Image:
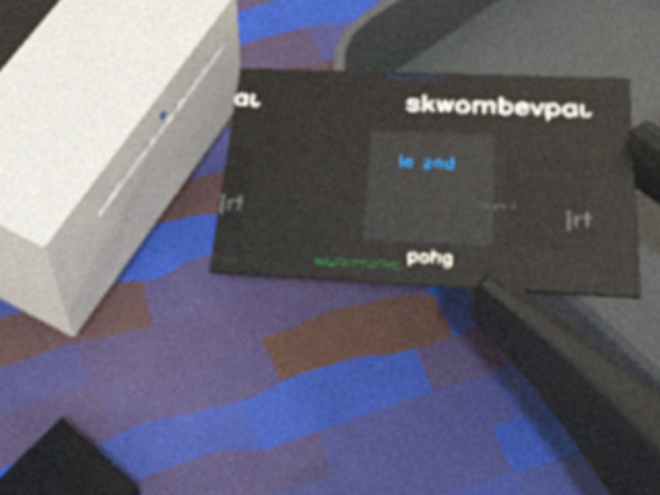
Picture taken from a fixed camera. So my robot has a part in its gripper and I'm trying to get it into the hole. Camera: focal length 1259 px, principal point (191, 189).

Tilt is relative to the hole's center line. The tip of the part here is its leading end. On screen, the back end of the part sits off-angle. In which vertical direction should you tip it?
Down
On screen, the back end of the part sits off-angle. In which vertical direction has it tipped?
Up
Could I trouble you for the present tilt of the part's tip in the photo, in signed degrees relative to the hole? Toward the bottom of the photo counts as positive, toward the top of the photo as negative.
+21°
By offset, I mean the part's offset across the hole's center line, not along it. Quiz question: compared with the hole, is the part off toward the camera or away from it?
Toward it
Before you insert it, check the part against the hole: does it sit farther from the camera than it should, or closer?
Closer
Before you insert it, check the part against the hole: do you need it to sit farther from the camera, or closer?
Farther
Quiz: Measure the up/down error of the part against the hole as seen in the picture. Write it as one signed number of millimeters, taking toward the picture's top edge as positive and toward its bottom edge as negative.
-3 mm
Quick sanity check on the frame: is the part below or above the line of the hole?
Below
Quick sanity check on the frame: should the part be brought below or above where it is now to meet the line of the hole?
Above
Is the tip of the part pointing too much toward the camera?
Yes
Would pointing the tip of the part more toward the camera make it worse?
Yes
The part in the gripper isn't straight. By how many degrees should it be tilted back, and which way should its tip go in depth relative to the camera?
9°, tip away from the camera
